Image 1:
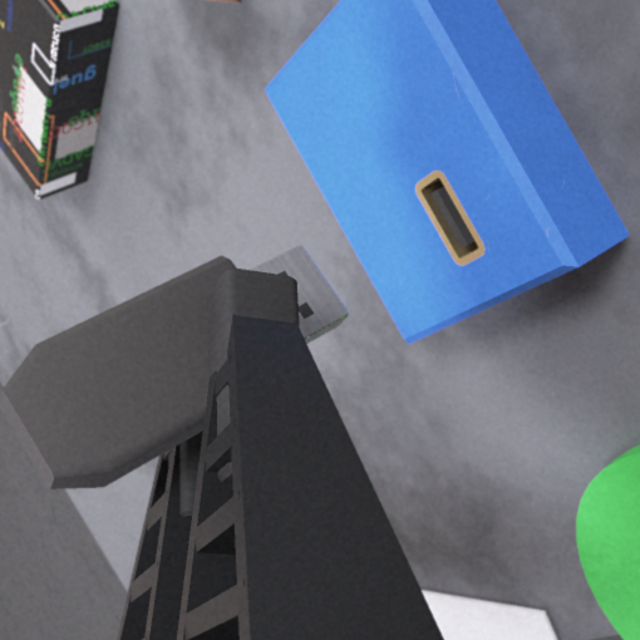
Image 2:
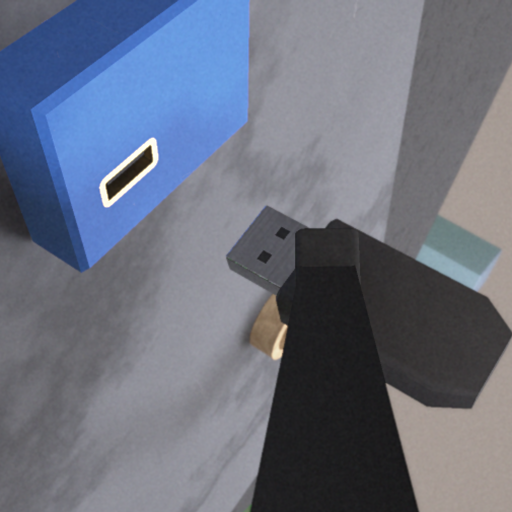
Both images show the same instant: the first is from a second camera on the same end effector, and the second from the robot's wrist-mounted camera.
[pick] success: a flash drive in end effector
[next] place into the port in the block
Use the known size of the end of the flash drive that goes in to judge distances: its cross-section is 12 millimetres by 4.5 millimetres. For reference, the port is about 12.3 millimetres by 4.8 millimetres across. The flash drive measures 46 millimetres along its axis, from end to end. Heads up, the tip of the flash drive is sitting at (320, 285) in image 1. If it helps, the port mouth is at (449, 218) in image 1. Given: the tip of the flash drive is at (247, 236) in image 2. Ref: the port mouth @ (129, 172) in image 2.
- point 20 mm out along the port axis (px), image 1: (355, 267)
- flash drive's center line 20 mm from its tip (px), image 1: (204, 346)
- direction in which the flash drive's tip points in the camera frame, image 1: [0.80, -0.43, 0.42]
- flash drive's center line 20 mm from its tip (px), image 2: (347, 291)
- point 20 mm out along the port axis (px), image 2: (219, 225)
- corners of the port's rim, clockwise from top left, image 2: (104, 183), (151, 143), (153, 161), (108, 201)
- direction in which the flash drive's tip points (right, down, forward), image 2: [-0.84, -0.47, 0.28]
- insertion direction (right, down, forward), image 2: [-0.83, -0.50, 0.23]
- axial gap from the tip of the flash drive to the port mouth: 25.8 mm
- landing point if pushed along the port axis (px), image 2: (129, 166)
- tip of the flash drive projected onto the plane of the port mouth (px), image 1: (443, 221)
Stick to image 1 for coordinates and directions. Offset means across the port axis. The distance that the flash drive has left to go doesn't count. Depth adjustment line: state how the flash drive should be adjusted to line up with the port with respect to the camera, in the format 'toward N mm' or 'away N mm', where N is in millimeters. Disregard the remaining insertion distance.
toward 1.3 mm
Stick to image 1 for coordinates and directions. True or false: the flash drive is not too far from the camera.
False
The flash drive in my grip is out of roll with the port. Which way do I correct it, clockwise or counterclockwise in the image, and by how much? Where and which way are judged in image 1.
Clockwise, by 10°.
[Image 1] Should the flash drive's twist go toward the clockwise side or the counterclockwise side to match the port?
clockwise
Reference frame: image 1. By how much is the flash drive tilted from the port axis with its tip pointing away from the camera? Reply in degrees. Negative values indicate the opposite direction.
-3
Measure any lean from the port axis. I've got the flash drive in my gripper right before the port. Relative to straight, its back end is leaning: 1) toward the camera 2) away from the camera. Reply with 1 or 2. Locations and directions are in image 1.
2
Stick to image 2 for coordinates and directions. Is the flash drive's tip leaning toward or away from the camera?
It's leaning away from the camera.
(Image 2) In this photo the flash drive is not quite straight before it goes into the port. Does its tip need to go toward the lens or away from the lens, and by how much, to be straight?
Toward the lens, 3°
